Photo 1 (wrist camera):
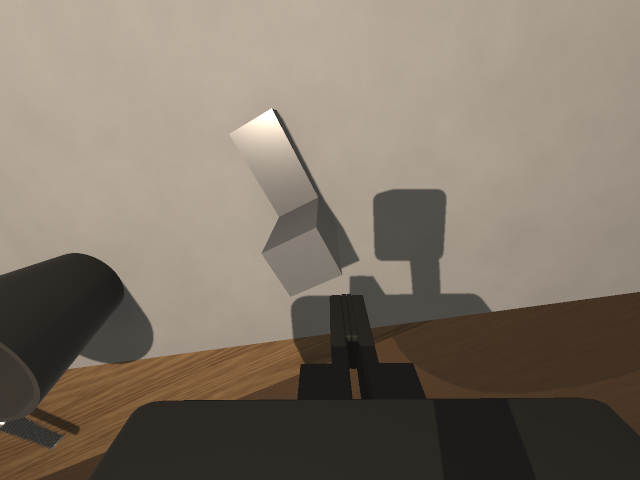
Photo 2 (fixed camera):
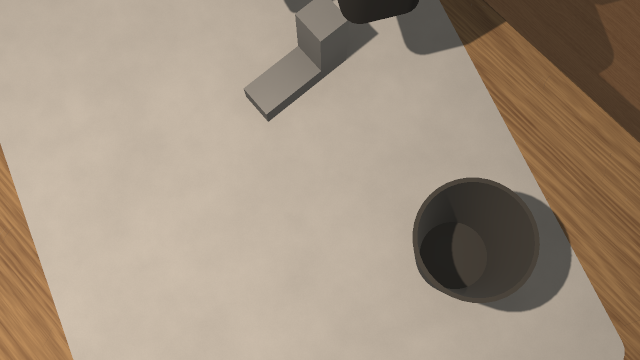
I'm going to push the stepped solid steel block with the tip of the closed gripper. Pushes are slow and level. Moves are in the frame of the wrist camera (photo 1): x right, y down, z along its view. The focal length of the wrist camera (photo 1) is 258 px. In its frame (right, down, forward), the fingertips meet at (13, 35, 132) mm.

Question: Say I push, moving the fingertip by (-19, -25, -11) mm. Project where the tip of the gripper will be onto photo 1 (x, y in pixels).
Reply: (307, 261)

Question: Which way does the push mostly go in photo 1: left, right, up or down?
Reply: up

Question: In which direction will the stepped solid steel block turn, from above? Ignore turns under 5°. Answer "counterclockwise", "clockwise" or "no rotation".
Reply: no rotation

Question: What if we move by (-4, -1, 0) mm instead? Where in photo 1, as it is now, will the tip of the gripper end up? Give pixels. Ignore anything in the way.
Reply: (337, 306)

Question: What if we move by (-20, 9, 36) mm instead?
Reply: (309, 306)
